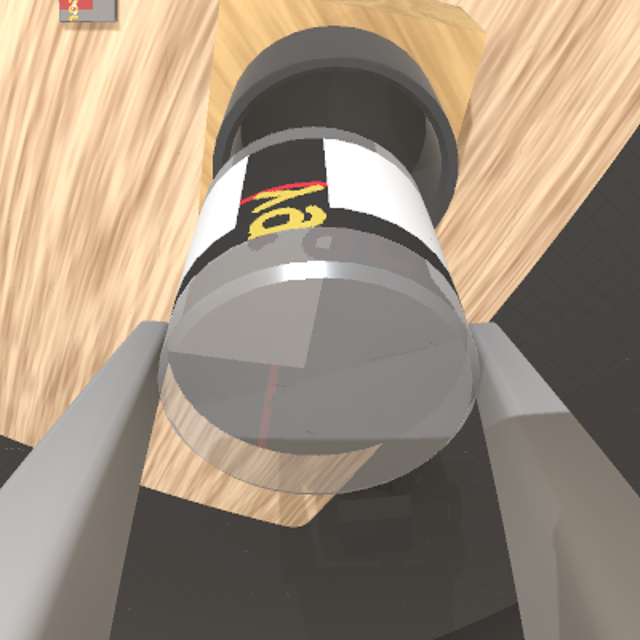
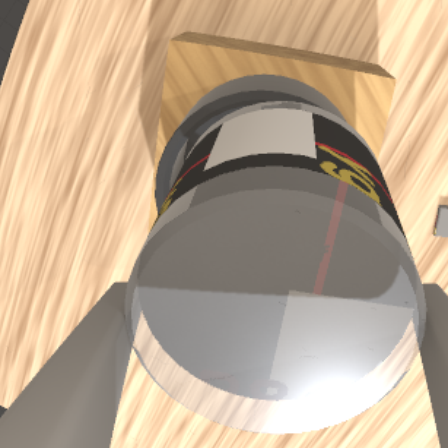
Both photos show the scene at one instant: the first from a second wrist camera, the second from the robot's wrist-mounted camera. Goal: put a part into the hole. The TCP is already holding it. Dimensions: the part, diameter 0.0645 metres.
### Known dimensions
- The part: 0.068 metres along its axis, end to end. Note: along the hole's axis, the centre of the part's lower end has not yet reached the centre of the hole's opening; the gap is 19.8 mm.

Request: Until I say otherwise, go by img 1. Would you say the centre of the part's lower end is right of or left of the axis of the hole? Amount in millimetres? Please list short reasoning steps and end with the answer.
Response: Leading end at (313, 230), hole at (336, 175)
Gap along the axis ≈ 19.8 mm
Pushed straight in, it lands at (313, 196)
Its miss has a component of 23.1 px left
Scale that way ≈ 3.23 px/mm
Offset = 23.1 / 3.23 = 7.2 mm
Answer: left, 7.2 mm
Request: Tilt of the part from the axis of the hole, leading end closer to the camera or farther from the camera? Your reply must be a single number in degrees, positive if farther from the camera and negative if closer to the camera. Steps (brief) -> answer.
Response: Leading end at (313, 230)
50 mm back along its center line: (317, 344)
If it were straight, that would be at (312, 353)
The difference has a component of 8.6 px closer to the camera
At about 3.28 px/mm, that's 8.6 / 3.28 = 2.6 mm
Its rear end leans asin(2.6 / 50) = 3° that way, so its leading end points farther from the camera
Answer: +3
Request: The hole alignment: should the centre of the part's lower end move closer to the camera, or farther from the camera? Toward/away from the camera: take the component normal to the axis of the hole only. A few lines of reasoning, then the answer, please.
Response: Img 1: leading end at (313, 230), hole at (336, 175)
Img 2: leading end at (281, 199), hole at (261, 198)
Let g be the gap along the axis, d the offset away from img 1's camera, and s the offset to the right in img 1
s ≈ -7.1 mm
In img 1 it looks 15.3 mm out along the axis: 0.47 g + 0.88 d + 0.04 s = 15.3
In img 2 it looks -0.1 mm out along the axis: 0.36 g - 0.93 d + 0.11 s = -0.1
Solving: g = 20.0 mm, d = 7.0 mm
Answer: closer
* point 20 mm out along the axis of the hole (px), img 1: (338, 209)
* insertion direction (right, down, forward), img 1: [0.00, -0.55, 0.83]
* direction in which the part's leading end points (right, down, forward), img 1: [-0.03, -0.51, 0.86]
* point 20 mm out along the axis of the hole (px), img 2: (259, 221)
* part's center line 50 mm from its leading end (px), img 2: (276, 287)
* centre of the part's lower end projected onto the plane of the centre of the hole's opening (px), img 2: (281, 179)
